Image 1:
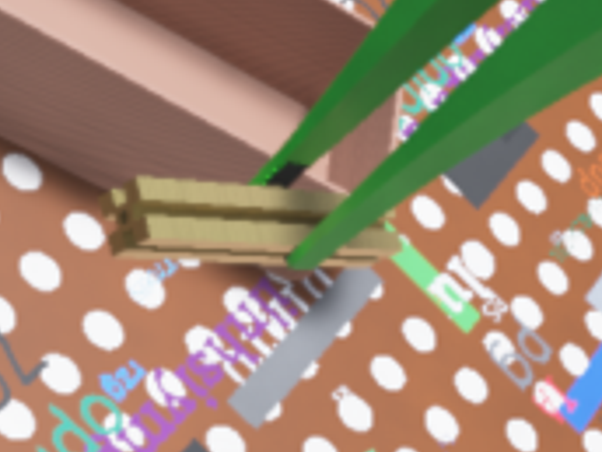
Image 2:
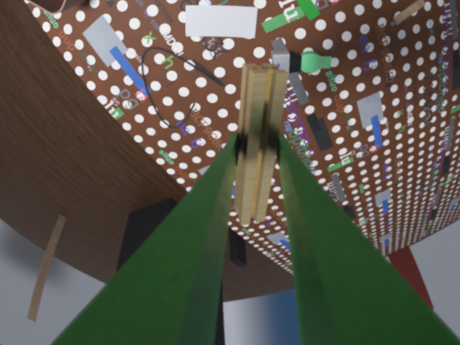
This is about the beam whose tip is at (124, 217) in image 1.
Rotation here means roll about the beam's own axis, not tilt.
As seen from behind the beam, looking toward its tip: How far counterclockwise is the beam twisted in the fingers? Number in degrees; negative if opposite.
20
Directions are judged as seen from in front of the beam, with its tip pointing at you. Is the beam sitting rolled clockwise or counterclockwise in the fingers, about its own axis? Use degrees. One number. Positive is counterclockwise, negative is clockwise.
-20
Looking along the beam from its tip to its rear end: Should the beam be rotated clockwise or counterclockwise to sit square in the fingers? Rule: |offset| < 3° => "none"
Counterclockwise
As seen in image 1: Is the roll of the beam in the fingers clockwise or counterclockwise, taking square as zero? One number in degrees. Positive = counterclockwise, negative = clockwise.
-20
